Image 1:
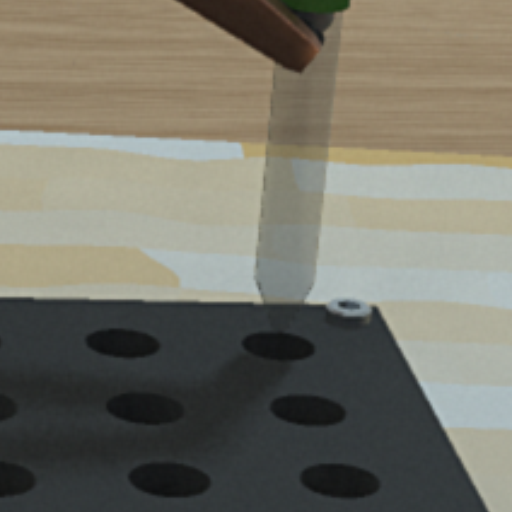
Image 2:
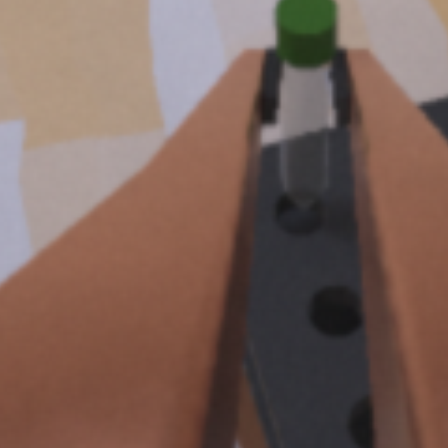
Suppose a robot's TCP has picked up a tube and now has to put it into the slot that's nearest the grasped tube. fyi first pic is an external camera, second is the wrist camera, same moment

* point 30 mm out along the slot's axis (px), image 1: [298, 134]
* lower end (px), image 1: [279, 329]
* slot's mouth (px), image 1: [278, 346]

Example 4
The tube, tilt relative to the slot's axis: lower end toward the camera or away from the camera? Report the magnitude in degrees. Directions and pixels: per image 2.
0°
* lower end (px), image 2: [304, 204]
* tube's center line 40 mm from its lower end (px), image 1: [308, 41]
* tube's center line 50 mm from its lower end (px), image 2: [306, 25]
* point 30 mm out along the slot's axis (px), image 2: [299, 116]
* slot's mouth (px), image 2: [299, 212]
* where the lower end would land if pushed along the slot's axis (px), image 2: [304, 212]
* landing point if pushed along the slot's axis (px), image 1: [277, 348]

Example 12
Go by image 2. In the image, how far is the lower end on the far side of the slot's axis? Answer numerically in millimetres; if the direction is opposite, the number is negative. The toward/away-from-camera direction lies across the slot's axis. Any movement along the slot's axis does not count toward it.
0.0
